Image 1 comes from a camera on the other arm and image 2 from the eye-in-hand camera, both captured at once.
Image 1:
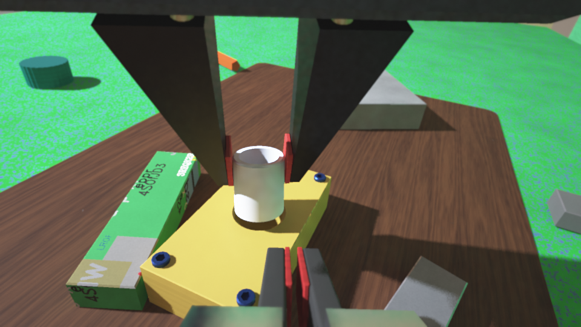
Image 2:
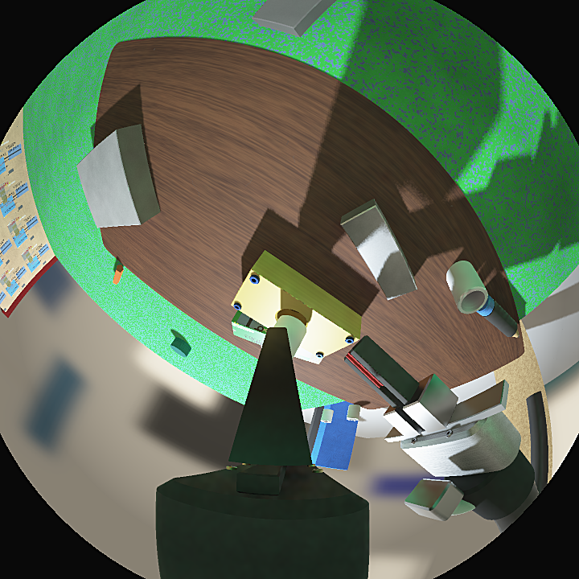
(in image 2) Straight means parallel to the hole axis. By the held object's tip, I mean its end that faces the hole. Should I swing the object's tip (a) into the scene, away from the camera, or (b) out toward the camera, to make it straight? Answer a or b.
a

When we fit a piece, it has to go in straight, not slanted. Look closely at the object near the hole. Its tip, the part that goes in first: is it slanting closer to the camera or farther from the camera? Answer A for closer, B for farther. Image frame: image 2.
A

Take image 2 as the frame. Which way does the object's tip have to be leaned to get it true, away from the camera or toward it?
Away

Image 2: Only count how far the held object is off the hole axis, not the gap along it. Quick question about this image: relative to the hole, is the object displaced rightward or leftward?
It's displaced rightward.

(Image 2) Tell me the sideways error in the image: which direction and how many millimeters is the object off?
Right, 2 mm

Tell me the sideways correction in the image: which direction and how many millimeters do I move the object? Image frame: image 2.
Left, 2 mm

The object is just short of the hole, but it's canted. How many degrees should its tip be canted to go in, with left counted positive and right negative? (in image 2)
+8.6°
